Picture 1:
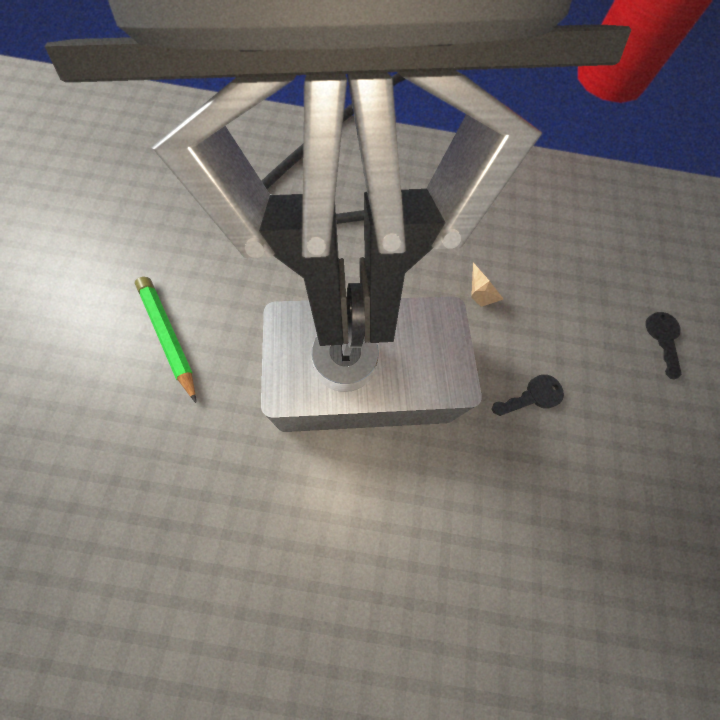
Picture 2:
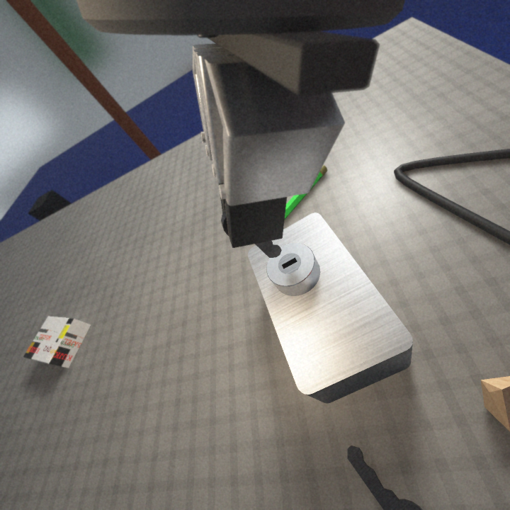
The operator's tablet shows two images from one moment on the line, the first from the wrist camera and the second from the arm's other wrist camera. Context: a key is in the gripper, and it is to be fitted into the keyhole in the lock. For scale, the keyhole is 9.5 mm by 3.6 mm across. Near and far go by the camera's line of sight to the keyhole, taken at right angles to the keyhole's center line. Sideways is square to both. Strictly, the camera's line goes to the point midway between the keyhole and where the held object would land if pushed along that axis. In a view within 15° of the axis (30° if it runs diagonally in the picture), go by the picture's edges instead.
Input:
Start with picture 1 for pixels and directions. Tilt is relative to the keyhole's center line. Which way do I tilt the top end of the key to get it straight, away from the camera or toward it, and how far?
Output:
Away from the camera, 5 degrees
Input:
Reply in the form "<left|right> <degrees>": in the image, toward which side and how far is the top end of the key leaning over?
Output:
right 4
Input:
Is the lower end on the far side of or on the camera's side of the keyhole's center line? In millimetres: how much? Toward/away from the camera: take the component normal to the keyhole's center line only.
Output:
3.2 mm to the camera's side
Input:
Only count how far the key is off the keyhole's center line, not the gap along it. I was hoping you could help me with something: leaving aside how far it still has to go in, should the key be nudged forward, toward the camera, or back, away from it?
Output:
back
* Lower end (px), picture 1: (345, 347)
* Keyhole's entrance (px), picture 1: (345, 351)
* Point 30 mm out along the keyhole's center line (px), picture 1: (346, 323)
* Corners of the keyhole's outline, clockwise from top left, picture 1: (341, 342), (348, 341), (349, 360), (341, 361)
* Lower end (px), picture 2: (277, 254)
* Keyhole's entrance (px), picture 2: (289, 263)
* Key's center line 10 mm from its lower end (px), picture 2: (269, 246)
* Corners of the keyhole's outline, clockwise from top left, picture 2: (281, 264), (295, 257), (297, 261), (283, 269)
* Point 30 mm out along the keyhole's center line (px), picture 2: (270, 234)
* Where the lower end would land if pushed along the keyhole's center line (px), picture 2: (284, 265)
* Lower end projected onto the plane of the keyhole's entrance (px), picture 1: (344, 358)
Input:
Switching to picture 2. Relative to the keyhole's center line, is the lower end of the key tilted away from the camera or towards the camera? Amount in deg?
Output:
3 degrees away
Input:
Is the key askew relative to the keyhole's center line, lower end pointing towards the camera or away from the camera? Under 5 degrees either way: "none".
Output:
none
